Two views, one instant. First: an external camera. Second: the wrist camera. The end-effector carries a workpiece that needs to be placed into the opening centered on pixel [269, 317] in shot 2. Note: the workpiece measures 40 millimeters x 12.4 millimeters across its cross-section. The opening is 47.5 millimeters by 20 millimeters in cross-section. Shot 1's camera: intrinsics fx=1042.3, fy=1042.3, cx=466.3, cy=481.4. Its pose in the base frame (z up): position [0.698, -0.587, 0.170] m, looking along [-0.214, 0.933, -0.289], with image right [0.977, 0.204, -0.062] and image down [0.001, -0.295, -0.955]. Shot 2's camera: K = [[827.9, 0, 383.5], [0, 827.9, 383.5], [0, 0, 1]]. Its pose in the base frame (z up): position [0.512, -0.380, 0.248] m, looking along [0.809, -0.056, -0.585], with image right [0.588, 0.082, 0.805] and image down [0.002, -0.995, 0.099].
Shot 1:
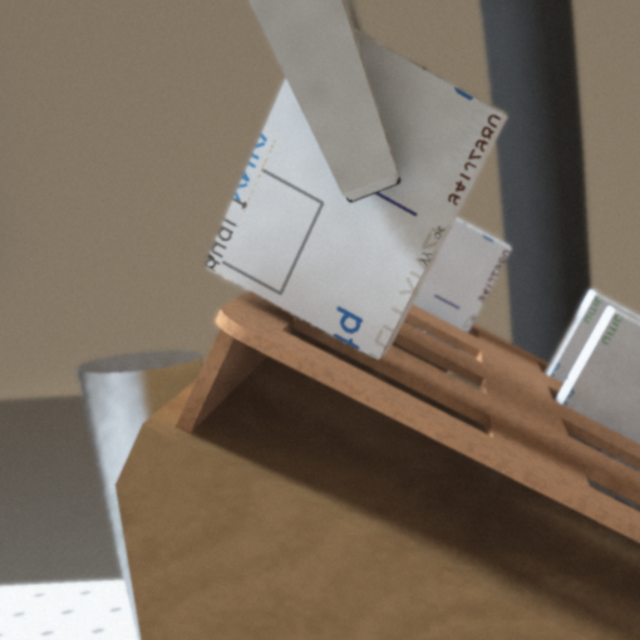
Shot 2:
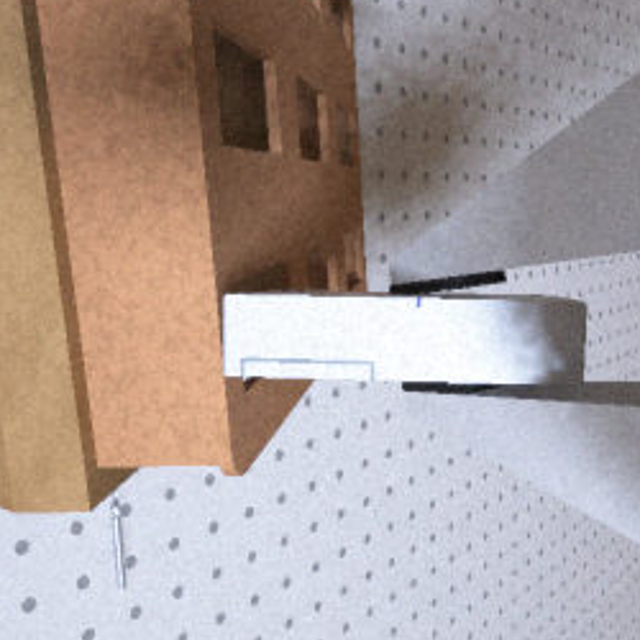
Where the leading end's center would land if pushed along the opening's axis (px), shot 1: (292, 322)
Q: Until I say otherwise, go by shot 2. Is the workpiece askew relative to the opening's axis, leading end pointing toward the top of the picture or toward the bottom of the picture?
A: Up
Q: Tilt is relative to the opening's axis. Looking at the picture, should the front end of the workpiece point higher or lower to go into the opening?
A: lower
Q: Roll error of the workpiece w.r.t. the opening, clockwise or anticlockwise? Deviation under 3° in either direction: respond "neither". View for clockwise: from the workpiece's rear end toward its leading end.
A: Clockwise
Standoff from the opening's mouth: 2.8 mm
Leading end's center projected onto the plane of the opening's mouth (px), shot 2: (239, 327)
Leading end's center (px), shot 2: (254, 327)
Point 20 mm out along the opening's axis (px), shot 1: (435, 290)
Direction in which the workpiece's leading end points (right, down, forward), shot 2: [-1.00, -0.03, 0.08]
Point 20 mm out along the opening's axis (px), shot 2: (366, 314)
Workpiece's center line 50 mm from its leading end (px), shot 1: (405, 84)
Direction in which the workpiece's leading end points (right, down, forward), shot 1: [-0.47, 0.83, 0.30]
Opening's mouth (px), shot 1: (391, 375)
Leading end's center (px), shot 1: (298, 311)
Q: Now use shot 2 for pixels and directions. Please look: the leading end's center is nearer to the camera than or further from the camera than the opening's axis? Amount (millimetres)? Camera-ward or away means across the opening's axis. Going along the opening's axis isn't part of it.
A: Nearer, 23.3 mm
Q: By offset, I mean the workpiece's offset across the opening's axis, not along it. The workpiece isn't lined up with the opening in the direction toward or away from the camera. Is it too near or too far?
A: Too near
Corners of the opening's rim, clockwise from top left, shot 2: (234, 282), (289, 258), (295, 344), (244, 393)
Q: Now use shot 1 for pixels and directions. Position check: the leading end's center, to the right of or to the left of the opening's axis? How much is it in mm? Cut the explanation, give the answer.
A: Left, 23.3 mm
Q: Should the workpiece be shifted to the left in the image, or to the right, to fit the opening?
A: It should be shifted to the right.
